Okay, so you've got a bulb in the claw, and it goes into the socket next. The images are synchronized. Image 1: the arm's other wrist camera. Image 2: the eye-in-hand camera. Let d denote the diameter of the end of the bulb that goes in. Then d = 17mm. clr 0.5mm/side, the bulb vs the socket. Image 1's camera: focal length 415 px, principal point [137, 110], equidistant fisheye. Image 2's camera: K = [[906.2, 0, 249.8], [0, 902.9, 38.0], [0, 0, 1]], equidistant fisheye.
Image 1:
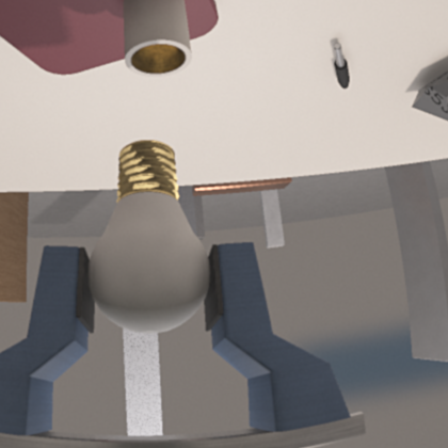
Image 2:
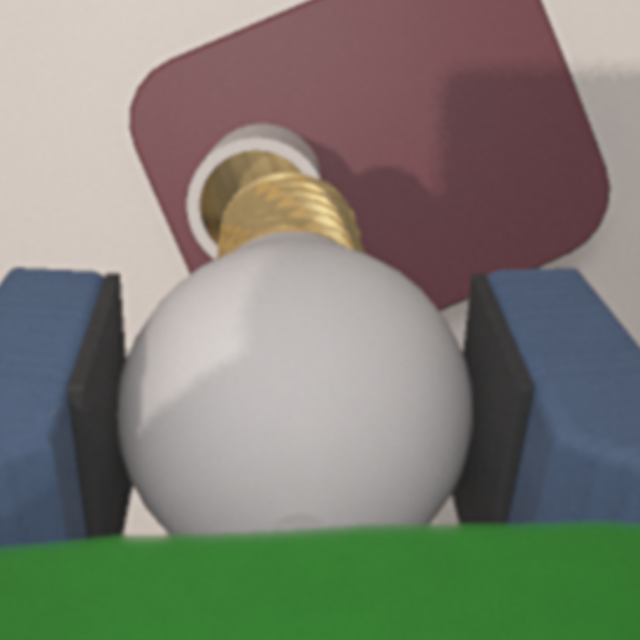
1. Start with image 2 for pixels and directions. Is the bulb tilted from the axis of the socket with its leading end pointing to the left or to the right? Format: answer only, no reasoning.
left

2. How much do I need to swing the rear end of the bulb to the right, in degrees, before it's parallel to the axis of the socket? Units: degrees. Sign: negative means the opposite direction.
-2

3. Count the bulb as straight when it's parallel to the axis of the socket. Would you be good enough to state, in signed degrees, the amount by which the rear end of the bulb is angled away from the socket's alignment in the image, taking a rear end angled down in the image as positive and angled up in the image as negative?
+14°

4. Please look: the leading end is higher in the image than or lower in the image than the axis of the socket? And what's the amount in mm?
higher, 2.6 mm

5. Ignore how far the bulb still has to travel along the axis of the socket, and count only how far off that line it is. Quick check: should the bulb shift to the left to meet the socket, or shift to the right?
It should shift to the left.

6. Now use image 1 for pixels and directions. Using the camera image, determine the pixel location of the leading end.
[146, 154]

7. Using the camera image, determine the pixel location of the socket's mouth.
[158, 59]

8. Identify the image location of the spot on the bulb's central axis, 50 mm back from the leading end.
[149, 328]

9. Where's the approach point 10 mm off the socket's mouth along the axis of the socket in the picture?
[160, 87]

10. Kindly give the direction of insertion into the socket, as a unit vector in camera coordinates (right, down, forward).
[-0.04, -0.90, 0.44]

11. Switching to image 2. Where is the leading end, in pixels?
[288, 232]

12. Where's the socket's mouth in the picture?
[256, 206]

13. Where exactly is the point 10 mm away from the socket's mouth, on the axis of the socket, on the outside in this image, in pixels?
[253, 219]

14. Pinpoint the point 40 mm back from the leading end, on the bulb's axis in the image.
[296, 442]

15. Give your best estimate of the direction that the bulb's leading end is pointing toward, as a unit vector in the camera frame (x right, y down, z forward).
[0.02, -0.24, 0.97]

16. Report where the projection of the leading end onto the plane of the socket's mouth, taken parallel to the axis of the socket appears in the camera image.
[290, 190]

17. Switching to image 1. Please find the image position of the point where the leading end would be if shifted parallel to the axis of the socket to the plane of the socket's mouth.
[142, 64]

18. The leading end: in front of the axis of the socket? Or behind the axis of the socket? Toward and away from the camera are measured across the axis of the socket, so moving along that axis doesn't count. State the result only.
behind
